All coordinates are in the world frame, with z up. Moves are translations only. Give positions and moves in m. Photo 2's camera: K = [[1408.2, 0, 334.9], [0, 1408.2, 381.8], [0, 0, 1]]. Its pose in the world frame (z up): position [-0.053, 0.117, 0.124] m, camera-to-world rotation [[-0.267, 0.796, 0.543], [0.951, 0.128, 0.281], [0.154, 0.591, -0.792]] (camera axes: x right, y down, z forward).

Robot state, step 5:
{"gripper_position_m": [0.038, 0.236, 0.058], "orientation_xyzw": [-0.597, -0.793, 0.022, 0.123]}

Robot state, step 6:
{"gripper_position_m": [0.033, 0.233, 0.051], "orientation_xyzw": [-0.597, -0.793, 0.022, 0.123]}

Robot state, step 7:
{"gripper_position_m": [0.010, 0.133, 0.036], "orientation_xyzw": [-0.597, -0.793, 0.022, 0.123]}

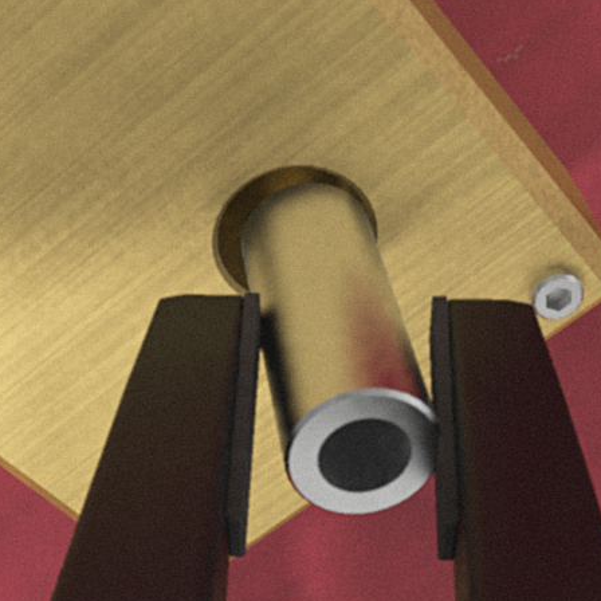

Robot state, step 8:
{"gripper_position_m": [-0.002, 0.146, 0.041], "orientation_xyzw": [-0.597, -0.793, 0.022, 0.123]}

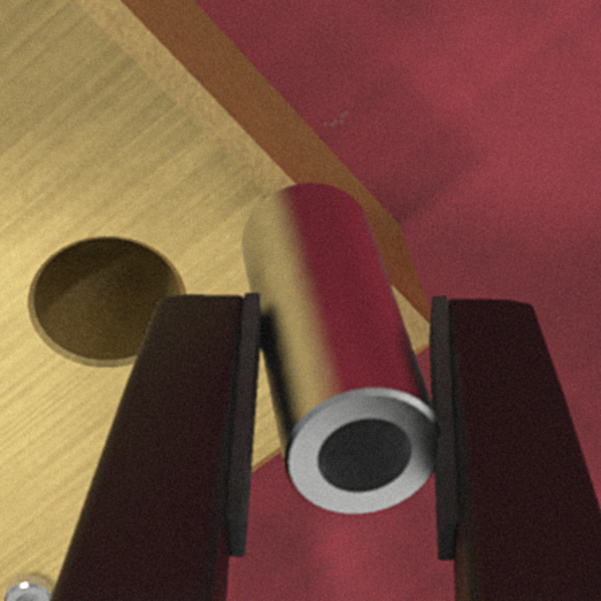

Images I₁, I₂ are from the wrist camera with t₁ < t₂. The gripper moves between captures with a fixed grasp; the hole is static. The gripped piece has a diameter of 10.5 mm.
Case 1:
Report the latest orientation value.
[-0.597, -0.793, 0.022, 0.123]
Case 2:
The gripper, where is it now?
[-0.002, 0.146, 0.041]
